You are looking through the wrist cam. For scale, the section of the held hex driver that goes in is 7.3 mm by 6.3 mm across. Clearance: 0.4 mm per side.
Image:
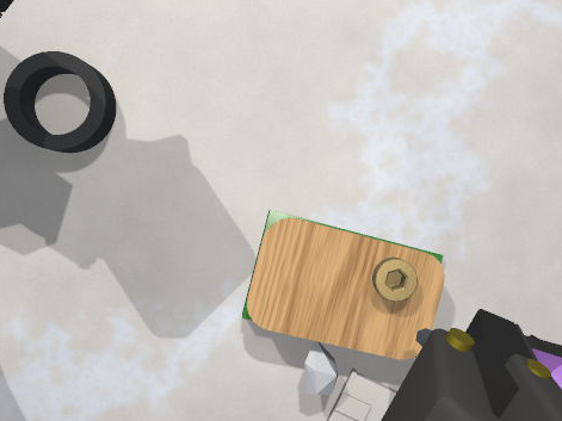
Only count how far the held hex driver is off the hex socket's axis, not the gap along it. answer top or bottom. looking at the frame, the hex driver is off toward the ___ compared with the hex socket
bottom
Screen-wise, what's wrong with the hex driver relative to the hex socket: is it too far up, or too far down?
It's too far down on the screen.
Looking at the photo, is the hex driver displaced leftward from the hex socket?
No
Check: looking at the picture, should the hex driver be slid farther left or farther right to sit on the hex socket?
Farther left
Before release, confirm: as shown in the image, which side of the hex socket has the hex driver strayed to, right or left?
Right
